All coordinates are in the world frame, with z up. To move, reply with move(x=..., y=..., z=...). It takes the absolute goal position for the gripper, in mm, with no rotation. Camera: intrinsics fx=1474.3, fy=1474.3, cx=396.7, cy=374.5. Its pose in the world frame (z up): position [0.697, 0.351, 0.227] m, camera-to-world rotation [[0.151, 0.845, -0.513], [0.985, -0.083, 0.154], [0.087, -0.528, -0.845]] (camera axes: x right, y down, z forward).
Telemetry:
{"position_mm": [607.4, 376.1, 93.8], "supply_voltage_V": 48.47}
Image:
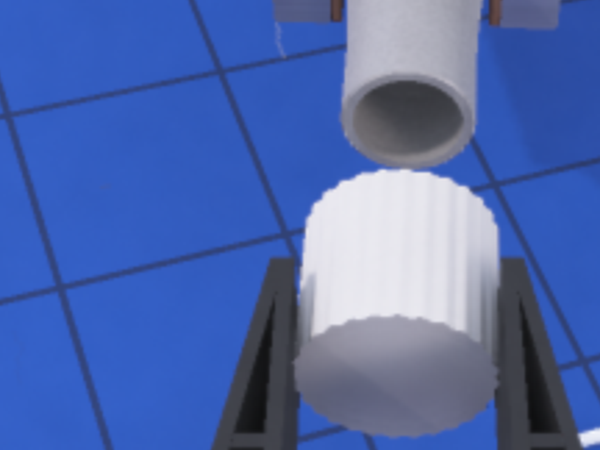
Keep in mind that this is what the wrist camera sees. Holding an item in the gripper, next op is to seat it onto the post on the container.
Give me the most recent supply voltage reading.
48.47 V

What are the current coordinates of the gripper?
[607.4, 376.1, 93.8]

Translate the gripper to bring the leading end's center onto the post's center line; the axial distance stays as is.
move(x=607.4, y=376.1, z=93.7)
